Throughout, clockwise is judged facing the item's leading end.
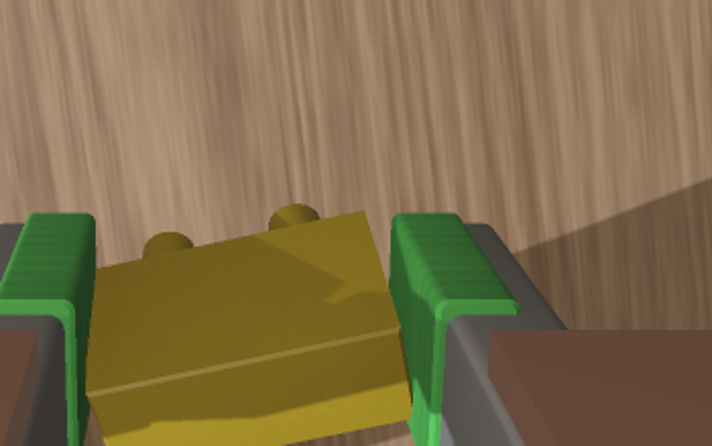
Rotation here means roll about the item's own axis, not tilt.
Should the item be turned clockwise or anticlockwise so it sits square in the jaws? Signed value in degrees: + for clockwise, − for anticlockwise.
-13
